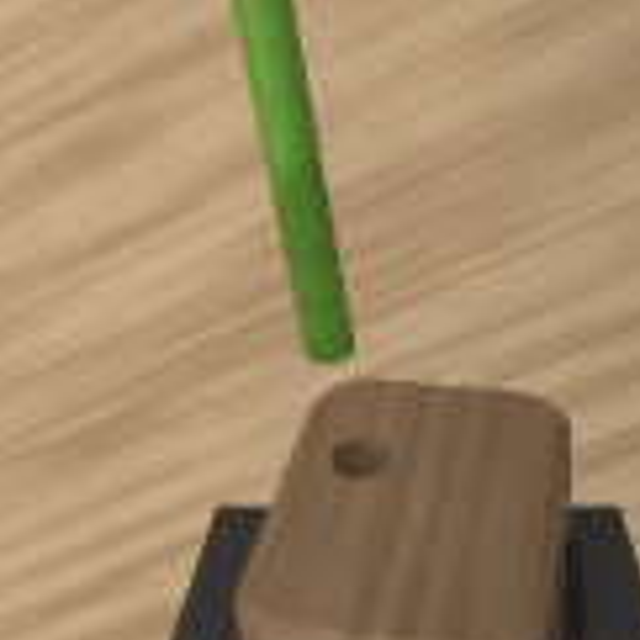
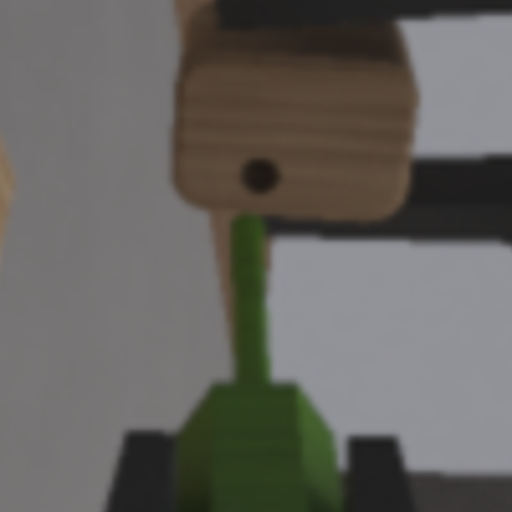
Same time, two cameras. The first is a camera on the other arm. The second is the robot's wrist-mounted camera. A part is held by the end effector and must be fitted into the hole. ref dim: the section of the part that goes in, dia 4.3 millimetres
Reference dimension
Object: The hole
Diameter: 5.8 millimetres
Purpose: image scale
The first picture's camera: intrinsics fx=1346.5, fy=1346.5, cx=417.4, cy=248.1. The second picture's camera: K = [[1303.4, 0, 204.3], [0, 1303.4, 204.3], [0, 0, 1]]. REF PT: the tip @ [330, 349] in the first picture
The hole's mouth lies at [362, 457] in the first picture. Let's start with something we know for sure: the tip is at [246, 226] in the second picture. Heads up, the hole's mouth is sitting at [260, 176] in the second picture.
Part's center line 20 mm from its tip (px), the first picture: [290, 144]
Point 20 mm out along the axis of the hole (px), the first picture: [349, 265]
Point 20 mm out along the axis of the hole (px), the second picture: [258, 244]
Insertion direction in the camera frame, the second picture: [0.05, -0.46, 0.89]
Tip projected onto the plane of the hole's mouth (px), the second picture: [248, 191]
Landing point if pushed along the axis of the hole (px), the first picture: [337, 443]
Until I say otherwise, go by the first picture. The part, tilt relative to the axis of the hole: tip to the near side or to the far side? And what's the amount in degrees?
1 degree to the far side
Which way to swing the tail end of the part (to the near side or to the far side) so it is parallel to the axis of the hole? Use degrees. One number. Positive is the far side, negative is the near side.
+1
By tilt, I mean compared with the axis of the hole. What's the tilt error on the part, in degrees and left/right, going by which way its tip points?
5° right
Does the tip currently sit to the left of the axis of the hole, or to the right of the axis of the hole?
Left
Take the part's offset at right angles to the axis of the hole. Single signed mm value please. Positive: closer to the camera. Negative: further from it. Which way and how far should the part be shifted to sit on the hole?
2
